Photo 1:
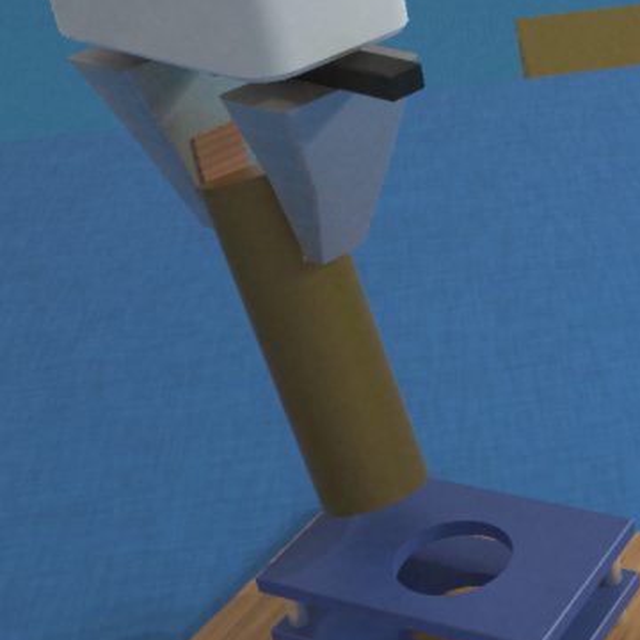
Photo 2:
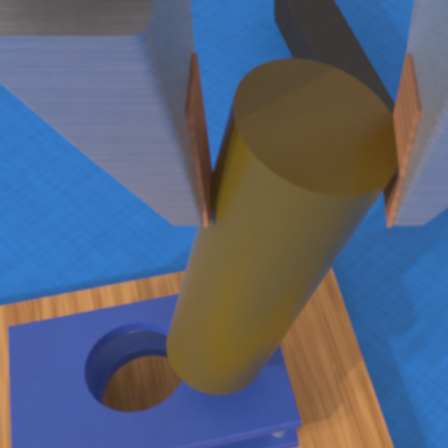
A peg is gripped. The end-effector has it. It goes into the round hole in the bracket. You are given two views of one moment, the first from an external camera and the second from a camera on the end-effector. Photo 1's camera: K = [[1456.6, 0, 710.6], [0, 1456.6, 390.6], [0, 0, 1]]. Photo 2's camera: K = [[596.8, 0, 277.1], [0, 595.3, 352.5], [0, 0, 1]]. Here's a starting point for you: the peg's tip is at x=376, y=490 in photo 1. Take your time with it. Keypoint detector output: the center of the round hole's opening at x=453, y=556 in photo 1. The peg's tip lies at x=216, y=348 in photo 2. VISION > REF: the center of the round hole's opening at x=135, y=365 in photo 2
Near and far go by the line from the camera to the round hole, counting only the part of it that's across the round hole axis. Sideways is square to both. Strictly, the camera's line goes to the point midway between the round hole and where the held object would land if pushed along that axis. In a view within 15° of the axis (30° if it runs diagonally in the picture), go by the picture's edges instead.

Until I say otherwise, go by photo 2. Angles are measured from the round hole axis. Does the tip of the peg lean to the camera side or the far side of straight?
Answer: It leans to the far side, by 9°.
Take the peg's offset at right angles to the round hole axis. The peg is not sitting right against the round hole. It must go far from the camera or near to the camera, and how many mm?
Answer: Far from the camera, by 9.1 mm.
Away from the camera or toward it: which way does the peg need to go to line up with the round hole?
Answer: away
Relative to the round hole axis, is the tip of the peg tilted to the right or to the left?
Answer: left
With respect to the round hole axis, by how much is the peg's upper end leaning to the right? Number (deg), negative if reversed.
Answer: 14
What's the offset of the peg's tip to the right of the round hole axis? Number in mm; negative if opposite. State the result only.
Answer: 24.5
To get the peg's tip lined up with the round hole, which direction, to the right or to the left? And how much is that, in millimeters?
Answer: left, 24.5 mm
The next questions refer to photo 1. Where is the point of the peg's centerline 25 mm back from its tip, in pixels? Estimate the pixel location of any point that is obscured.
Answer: x=344, y=404
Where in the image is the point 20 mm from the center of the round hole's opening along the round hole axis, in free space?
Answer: x=441, y=494
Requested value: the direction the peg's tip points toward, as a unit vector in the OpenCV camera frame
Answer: [0.25, 0.91, 0.33]
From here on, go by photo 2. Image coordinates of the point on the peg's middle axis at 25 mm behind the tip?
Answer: x=235, y=307
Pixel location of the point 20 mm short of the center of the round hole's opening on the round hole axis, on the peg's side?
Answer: x=120, y=333
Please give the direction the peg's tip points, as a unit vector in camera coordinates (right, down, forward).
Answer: [-0.28, 0.41, 0.87]
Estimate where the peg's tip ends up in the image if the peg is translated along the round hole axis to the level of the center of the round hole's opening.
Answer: x=220, y=365
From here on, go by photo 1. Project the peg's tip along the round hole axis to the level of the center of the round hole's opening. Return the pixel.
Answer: x=383, y=524
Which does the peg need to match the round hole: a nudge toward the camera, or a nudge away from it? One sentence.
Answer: It needs a nudge toward the camera.
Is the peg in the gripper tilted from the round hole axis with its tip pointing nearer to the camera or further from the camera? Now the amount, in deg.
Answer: nearer, 15 deg
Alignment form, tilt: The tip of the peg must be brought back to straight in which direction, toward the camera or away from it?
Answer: The tip must be brought back 15° away from the camera.
